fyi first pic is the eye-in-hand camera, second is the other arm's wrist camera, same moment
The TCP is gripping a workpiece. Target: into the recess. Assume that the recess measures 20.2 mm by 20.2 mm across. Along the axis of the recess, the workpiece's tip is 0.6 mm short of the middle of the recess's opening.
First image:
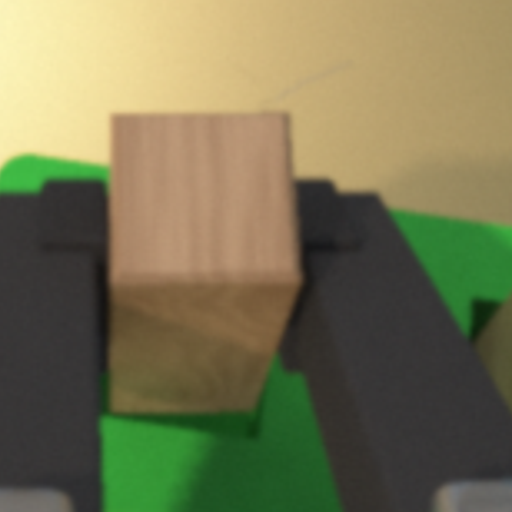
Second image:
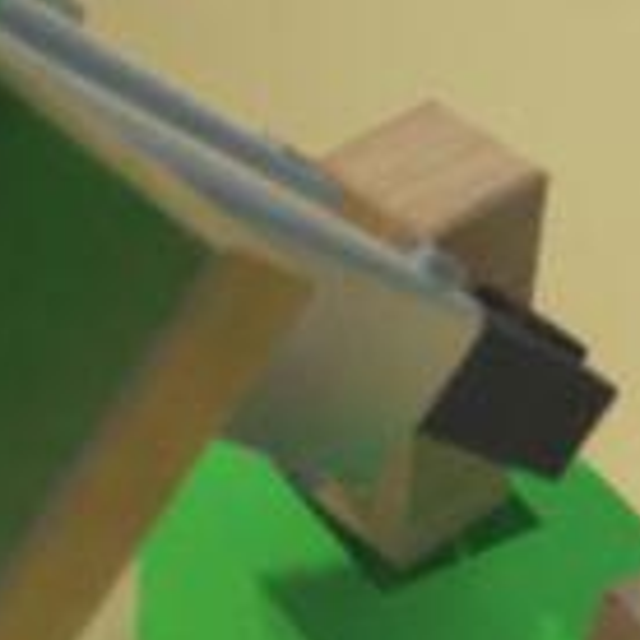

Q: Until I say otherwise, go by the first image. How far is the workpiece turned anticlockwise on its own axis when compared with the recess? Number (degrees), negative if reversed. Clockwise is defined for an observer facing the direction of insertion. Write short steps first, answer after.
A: Across its lower end, its midline runs from (116, 346) to (243, 345)
Matched to the recess, that would run from (117, 336) to (242, 355)
So it's rolled about 10° anticlockwise
Answer: 10
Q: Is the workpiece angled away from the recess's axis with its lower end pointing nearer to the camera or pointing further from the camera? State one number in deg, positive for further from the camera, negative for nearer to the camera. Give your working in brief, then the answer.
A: Lower end at (180, 346)
30 mm back along its center line: (195, 248)
If it were straight, that would be at (203, 236)
The difference has a component of 12.8 px nearer to the camera
At about 10.19 px/mm, that's 12.8 / 10.19 = 1.3 mm
Its rear end leans asin(1.3 / 30) = 2° that way, so its lower end points further from the camera
Answer: 2
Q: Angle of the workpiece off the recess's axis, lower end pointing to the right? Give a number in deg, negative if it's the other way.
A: 1
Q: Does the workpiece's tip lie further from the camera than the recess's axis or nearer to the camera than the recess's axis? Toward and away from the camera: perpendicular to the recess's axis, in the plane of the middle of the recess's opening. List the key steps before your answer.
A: The first image: lower end at (180, 346), recess at (179, 338)
The second image: lower end at (402, 495), recess at (408, 495)
Let g be the gap along the axis, d the offset away from the first image's camera, and s the offset to the right in the first image
s ≈ 0.3 mm
In the first image it looks -0.8 mm out along the axis: 0.34 g + 0.94 d = -0.8
In the second image it looks -0.2 mm out along the axis: 0.71 g + 0.43 d - 0.56 s = -0.2
Solving: g = 0.6 mm, d = -1.1 mm
Answer: Nearer
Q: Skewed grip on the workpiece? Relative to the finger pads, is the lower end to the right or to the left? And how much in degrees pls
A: 1° right
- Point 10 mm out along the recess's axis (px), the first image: (185, 306)
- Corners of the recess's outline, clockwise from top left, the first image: (102, 241), (280, 268), (259, 440), (72, 411)
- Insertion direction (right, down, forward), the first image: [-0.02, 0.47, 0.88]
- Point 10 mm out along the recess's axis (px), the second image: (419, 425)
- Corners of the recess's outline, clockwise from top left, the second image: (273, 466), (432, 404), (546, 524), (383, 595)
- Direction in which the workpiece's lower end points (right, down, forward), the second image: [-0.02, 0.76, 0.65]
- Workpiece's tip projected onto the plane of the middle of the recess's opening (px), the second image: (401, 499)
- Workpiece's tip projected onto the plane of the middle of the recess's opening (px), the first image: (179, 347)
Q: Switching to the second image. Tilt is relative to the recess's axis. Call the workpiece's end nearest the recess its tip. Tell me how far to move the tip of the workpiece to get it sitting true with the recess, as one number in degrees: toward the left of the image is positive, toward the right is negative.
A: 2°
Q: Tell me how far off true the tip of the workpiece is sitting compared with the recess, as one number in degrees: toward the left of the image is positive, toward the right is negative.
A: -2°
